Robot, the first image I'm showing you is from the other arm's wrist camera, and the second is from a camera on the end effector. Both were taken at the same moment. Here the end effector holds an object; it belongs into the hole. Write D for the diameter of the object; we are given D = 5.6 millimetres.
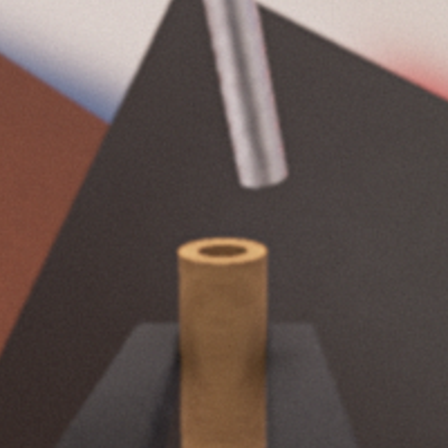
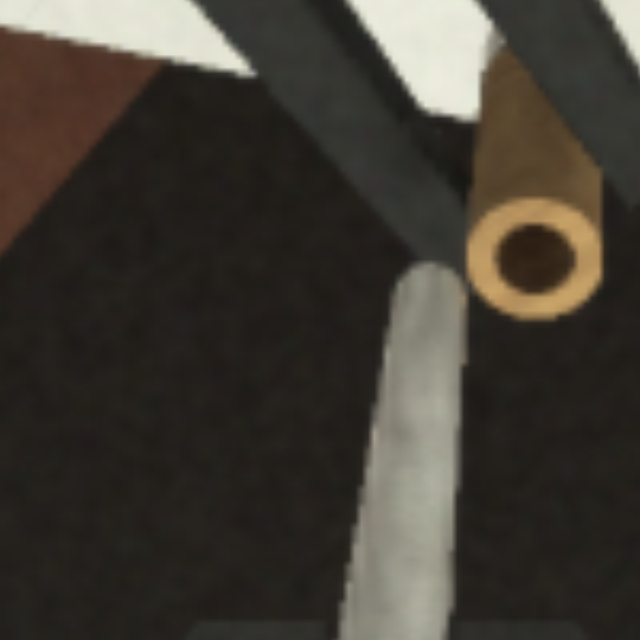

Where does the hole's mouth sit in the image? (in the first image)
(222, 250)
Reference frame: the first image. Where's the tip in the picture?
(263, 176)
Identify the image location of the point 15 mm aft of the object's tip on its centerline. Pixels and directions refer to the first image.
(240, 57)
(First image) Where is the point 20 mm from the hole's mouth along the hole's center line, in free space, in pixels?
(221, 96)
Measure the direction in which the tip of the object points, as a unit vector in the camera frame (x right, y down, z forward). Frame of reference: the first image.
[0.17, 0.92, 0.35]
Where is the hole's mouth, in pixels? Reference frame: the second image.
(534, 259)
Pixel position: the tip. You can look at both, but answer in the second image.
(430, 298)
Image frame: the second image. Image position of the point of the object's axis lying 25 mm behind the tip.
(420, 390)
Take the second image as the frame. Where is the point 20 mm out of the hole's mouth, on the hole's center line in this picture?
(530, 391)
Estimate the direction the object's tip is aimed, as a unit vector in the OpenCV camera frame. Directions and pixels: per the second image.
[0.02, -0.16, 0.99]
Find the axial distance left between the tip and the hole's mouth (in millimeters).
10.9 mm
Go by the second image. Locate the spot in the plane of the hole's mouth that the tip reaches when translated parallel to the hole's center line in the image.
(437, 230)
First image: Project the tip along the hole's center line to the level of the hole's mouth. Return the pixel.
(263, 265)
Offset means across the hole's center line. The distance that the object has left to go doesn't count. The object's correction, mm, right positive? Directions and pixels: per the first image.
-5.1 mm
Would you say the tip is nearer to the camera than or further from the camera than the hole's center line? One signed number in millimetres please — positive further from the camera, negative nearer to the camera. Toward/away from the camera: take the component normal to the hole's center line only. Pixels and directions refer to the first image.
-6.6
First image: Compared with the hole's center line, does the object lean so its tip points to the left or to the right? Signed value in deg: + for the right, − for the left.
10
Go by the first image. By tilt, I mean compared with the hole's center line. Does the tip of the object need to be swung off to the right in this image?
No.
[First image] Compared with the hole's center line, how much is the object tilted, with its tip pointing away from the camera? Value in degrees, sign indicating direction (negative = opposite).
12
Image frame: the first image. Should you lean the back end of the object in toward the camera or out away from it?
away
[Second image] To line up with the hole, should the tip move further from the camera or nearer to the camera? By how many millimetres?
further, 2.1 mm
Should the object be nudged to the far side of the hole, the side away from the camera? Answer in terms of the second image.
Yes
